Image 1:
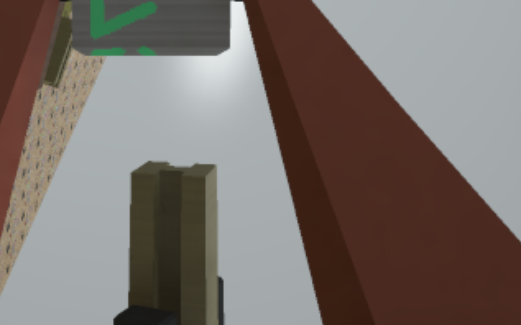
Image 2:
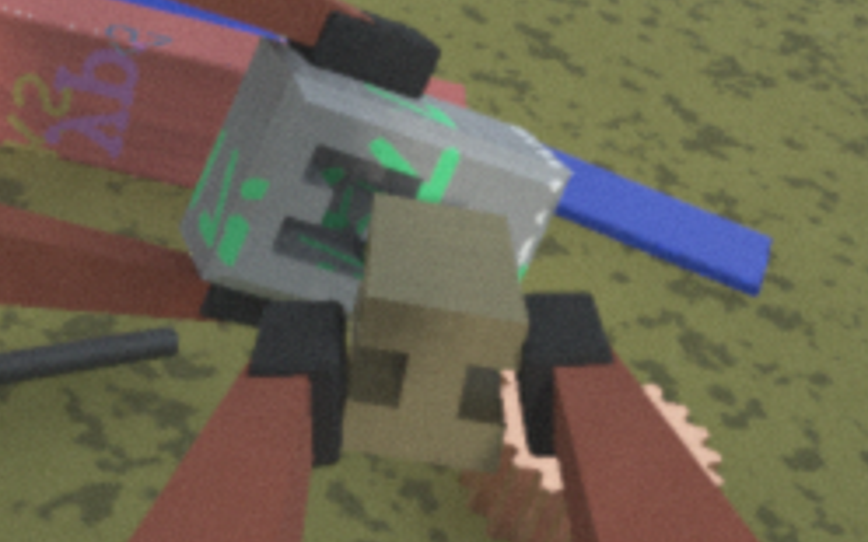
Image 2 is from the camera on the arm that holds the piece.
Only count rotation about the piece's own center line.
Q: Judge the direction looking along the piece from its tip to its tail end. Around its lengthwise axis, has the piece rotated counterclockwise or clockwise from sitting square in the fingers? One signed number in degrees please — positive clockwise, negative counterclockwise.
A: -12

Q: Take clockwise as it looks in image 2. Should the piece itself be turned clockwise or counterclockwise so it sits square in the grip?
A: Counterclockwise

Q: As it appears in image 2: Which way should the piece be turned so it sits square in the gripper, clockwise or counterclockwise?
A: Counterclockwise

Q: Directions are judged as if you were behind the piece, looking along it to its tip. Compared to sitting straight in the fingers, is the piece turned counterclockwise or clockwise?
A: Clockwise
